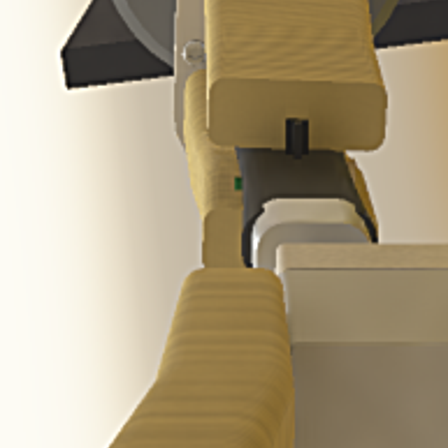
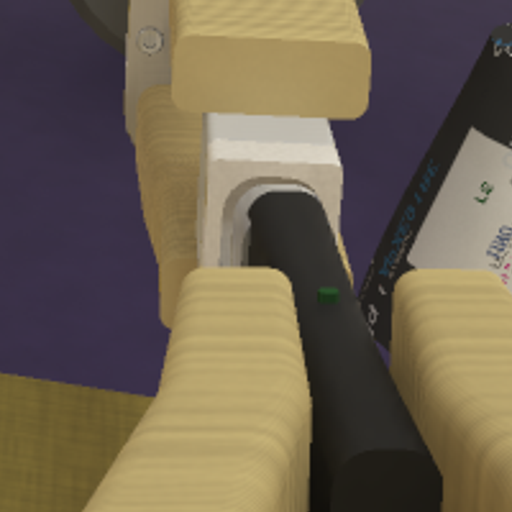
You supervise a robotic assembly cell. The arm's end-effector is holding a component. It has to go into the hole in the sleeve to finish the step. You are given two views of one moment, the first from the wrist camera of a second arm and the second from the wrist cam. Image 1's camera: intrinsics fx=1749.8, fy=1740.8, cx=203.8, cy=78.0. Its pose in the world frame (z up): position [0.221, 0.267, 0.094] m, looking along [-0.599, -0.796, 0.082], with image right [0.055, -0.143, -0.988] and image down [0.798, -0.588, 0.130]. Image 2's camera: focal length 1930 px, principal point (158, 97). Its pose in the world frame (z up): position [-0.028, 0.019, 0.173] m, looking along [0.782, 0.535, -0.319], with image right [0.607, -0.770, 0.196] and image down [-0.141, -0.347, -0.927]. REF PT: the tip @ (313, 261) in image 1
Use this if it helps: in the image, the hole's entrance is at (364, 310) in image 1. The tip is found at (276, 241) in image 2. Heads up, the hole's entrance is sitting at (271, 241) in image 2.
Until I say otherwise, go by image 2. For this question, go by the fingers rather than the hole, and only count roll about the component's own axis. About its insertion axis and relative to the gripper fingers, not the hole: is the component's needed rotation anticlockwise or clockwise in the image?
anticlockwise
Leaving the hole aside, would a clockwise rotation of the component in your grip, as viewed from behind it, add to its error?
Yes
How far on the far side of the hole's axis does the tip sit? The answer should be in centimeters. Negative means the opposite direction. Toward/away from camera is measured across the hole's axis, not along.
-0.4
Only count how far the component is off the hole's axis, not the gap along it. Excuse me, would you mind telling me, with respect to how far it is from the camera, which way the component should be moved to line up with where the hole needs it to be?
Farther from the camera
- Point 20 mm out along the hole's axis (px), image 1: (348, 239)
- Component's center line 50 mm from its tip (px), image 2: (359, 479)
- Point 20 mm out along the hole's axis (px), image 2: (283, 314)
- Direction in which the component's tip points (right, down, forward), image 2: [-0.07, -0.28, 0.96]
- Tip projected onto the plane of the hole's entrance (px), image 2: (269, 201)
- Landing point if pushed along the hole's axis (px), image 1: (320, 305)
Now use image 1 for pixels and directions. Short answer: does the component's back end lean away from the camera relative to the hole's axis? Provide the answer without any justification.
Yes
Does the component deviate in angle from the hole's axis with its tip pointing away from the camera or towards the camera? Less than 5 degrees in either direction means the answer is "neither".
neither
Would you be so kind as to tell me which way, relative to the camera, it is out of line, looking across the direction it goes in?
Toward the camera
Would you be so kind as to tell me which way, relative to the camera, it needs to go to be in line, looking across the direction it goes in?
Away from the camera
